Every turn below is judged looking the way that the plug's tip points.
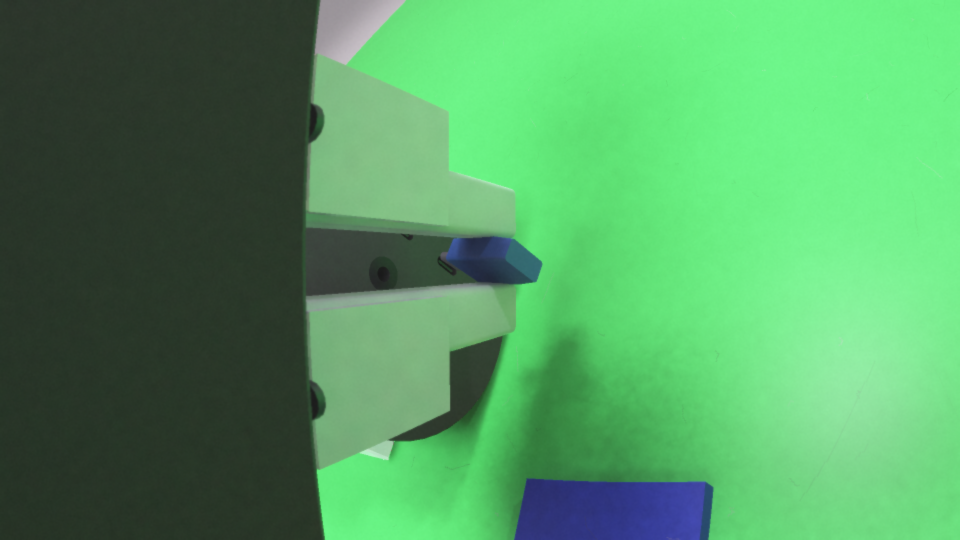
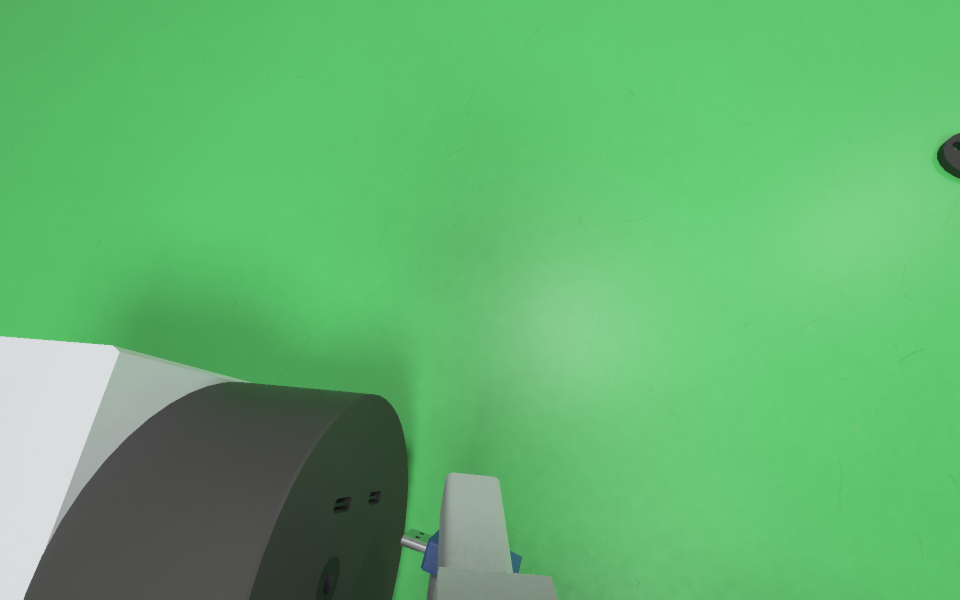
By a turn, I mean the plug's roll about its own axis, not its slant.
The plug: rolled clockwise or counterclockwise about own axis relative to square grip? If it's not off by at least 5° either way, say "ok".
Clockwise

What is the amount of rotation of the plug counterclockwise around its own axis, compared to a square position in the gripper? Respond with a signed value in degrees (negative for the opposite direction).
-28
